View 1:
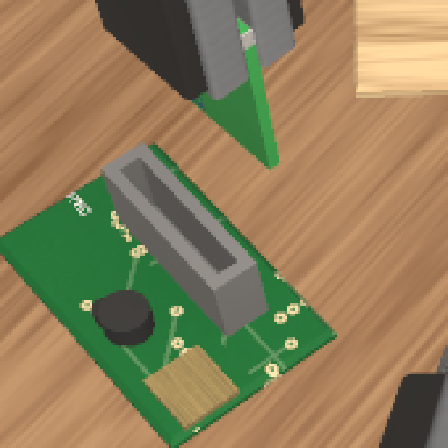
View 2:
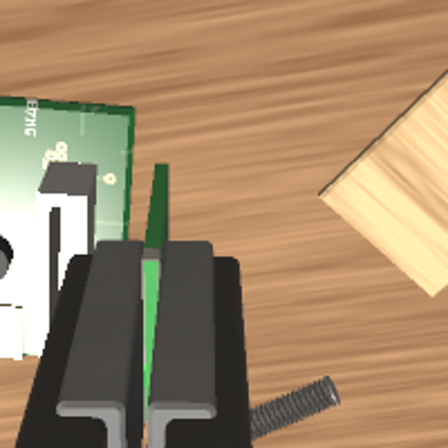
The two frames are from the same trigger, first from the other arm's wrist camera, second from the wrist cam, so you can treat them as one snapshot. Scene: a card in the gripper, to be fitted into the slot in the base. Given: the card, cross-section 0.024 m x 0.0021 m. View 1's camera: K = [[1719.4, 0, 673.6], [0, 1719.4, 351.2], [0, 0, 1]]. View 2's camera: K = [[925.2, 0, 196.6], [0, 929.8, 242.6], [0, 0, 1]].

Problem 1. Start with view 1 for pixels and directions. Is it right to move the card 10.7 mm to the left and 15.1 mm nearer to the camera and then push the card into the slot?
Not yet. Twist the card 4° clockwise, as seen from its rear end. Then make that move, and guide it straight in.
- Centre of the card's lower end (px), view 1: [225, 123]
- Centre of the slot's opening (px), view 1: [177, 214]
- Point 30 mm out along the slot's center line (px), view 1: [140, 91]
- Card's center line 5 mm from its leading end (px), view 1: [220, 104]
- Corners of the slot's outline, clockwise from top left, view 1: [119, 169], [139, 157], [237, 261], [217, 274]
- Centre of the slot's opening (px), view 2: [60, 279]
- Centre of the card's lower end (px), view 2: [162, 234]
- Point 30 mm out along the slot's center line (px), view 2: [28, 388]
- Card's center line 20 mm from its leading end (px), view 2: [156, 297]
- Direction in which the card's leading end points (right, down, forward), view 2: [0.01, -0.44, 0.90]
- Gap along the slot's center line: 0.2 mm
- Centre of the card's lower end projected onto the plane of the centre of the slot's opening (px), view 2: [162, 234]
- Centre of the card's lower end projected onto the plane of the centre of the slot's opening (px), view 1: [225, 124]
